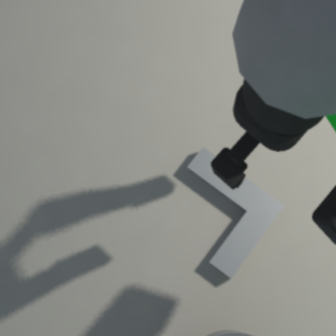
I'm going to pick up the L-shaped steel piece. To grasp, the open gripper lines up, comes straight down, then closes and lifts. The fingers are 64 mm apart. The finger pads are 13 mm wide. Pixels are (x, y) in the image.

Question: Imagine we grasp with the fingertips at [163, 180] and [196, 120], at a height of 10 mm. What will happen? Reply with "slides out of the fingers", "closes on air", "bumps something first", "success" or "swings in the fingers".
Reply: closes on air
